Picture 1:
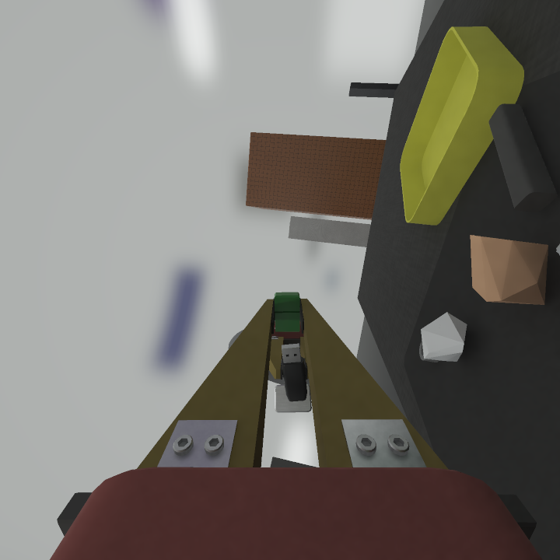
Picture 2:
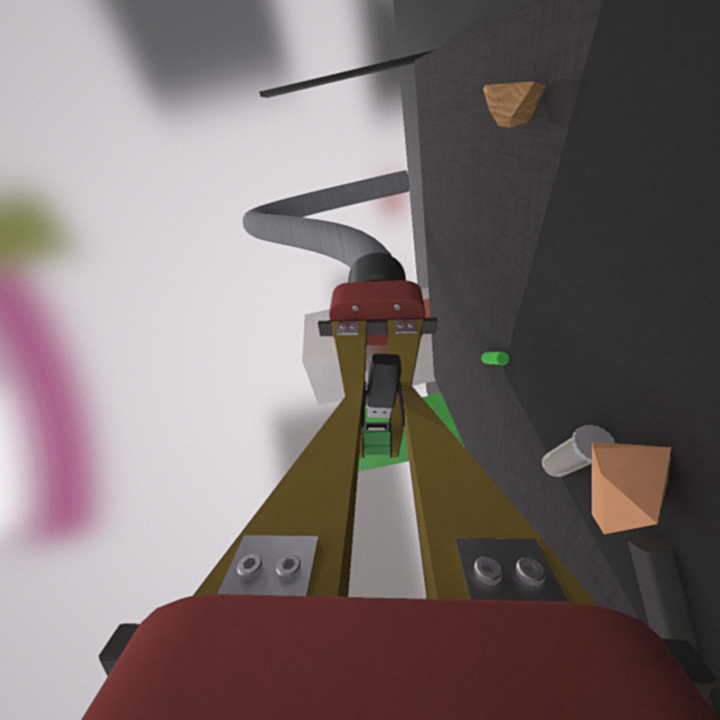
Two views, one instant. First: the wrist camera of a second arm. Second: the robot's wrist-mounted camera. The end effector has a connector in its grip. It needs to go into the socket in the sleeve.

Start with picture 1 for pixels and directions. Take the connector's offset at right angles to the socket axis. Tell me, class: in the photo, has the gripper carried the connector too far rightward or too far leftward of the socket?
It has carried it too far rightward.

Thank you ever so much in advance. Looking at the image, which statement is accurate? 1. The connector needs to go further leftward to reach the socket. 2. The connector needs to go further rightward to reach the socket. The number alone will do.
1

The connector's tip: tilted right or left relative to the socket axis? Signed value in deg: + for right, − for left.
-5.5

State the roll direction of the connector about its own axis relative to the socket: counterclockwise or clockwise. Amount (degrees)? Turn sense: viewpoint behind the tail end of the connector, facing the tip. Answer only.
counterclockwise, 0.4°

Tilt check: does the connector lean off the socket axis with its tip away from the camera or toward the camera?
toward

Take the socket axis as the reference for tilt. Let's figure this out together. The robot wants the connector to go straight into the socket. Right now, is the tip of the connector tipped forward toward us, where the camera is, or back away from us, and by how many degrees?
Forward toward us, 6.9 degrees.

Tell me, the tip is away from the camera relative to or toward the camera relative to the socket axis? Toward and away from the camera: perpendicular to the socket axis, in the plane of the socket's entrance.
away

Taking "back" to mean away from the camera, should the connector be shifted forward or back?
forward
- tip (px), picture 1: (290, 346)
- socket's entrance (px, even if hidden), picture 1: (287, 329)
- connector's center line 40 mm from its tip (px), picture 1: (296, 391)
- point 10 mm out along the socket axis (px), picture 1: (287, 343)
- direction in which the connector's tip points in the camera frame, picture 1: [-0.12, -0.91, -0.38]
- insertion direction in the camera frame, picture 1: [-0.02, -0.96, -0.28]
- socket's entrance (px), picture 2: (376, 426)
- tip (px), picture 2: (378, 414)
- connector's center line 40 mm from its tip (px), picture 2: (385, 367)
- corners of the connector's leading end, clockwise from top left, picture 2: (368, 410), (389, 411), (389, 418), (368, 417)
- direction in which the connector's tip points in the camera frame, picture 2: [-0.03, 0.67, 0.74]
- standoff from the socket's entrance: 13 mm
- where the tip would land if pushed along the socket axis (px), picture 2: (379, 429)
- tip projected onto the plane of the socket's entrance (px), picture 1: (290, 327)
